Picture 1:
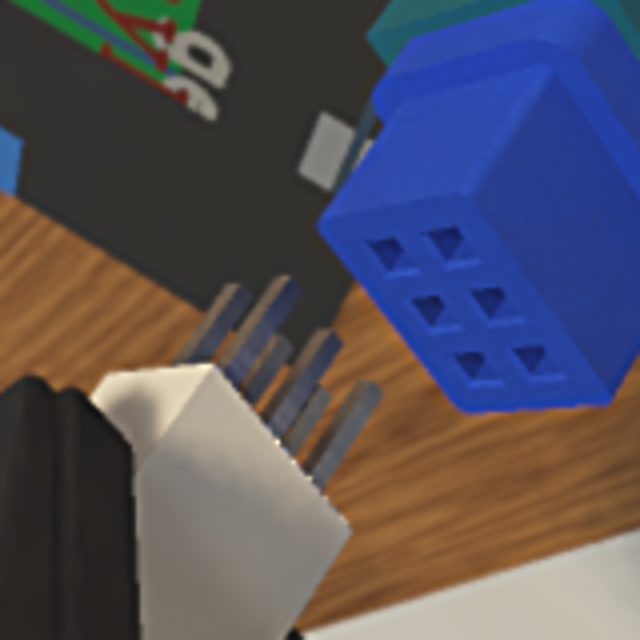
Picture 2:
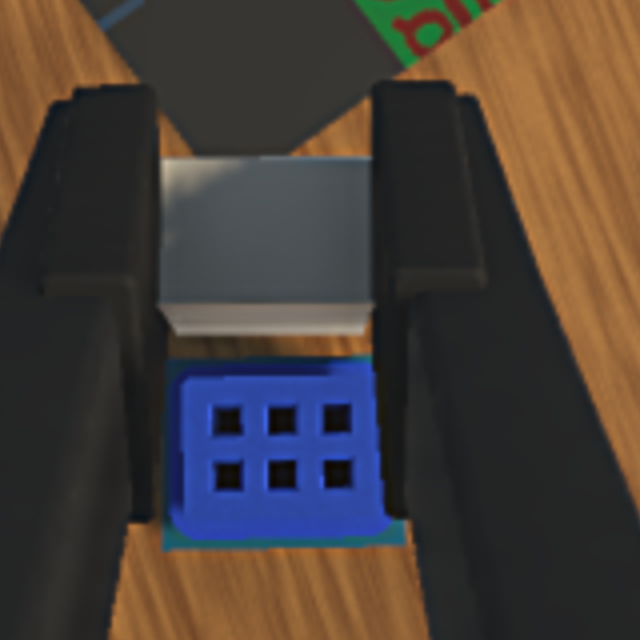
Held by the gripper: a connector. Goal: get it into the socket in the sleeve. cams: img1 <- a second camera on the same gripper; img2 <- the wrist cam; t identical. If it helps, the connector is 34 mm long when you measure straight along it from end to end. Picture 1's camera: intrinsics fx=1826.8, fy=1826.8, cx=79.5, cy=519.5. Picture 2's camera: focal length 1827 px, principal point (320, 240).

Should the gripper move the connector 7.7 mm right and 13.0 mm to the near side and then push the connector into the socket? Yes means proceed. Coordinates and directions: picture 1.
Yes. It's already straight, so go ahead.
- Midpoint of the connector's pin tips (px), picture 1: (305, 339)
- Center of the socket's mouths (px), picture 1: (462, 311)
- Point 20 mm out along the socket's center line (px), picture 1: (308, 552)
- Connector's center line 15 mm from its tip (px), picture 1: (196, 500)
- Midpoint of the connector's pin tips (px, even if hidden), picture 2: (272, 284)
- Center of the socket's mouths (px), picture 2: (281, 446)
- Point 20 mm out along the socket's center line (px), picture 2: (278, 438)
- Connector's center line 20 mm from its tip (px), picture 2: (268, 255)
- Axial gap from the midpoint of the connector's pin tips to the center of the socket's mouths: 0.2 mm
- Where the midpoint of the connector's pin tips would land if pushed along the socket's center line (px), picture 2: (272, 285)
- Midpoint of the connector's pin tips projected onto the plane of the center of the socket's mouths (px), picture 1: (306, 338)
